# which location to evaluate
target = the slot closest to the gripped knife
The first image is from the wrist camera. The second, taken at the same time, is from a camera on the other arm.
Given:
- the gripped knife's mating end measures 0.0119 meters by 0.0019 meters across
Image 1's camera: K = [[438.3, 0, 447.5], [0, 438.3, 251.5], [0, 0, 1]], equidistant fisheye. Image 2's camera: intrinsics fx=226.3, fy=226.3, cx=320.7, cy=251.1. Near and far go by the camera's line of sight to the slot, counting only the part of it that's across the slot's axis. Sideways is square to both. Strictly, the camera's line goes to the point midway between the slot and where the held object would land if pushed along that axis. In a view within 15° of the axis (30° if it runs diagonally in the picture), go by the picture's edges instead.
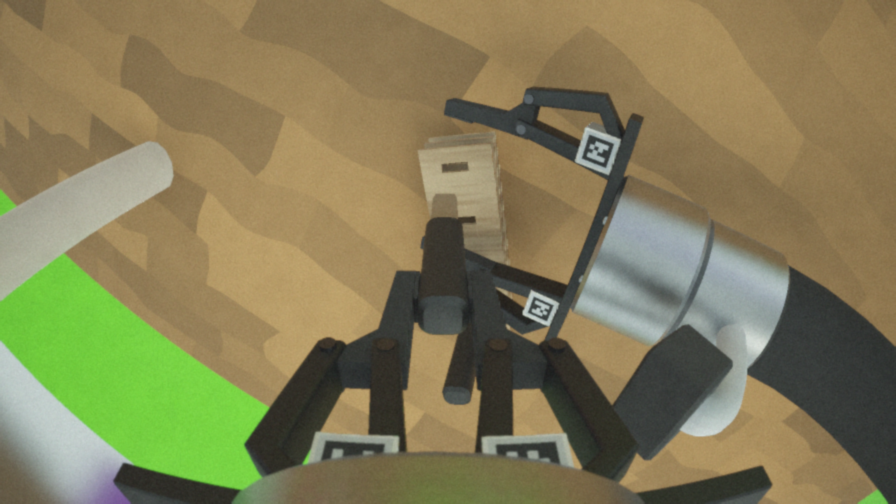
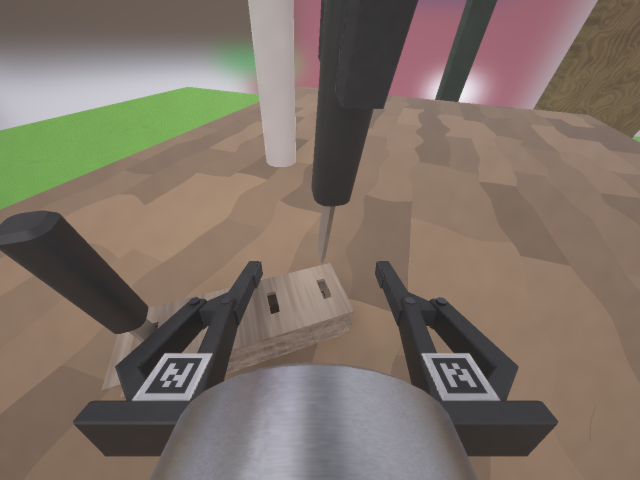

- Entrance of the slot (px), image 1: (454, 167)
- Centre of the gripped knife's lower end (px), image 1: (445, 194)
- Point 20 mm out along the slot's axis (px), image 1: (448, 179)
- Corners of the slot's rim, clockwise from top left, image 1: (440, 164), (467, 161), (469, 171), (442, 173)
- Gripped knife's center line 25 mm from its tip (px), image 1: (444, 213)
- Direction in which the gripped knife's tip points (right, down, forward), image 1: [0.00, -0.47, 0.88]
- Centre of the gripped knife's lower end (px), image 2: (320, 256)
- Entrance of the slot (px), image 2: (323, 288)
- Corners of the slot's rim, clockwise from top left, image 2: (316, 280), (323, 278), (332, 296), (323, 299)
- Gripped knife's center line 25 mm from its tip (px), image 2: (325, 226)
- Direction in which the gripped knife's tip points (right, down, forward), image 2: [-0.09, 0.57, 0.82]
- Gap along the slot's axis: 32 mm
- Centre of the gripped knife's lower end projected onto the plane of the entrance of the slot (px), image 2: (319, 289)
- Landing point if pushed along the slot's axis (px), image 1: (456, 173)

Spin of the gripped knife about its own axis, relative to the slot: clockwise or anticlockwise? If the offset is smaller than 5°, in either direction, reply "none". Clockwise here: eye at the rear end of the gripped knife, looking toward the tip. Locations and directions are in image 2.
Clockwise

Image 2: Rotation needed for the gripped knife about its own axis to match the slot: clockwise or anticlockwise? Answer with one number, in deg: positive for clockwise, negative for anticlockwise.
-9

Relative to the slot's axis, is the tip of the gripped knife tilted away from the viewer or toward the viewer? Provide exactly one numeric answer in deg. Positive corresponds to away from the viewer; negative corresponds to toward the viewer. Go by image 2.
10

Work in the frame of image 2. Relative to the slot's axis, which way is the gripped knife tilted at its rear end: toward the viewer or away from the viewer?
Toward

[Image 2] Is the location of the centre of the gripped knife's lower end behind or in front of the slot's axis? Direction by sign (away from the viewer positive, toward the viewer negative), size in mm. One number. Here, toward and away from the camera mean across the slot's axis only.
-1

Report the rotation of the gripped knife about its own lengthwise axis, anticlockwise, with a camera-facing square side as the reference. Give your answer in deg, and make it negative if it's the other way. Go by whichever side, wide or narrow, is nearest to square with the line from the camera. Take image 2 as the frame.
18

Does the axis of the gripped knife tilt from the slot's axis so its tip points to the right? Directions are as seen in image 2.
No

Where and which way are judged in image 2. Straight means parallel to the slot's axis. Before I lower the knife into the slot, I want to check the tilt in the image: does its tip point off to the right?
No
